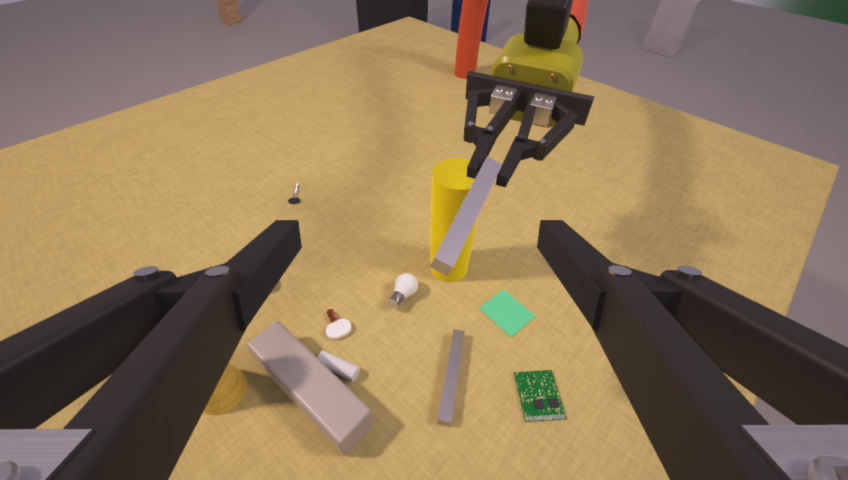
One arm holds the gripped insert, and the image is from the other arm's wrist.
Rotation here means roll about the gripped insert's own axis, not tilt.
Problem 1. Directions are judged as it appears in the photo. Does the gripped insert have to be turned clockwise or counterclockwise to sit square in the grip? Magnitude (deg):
counterclockwise, 17°
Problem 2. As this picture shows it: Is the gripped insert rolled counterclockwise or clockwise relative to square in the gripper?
clockwise
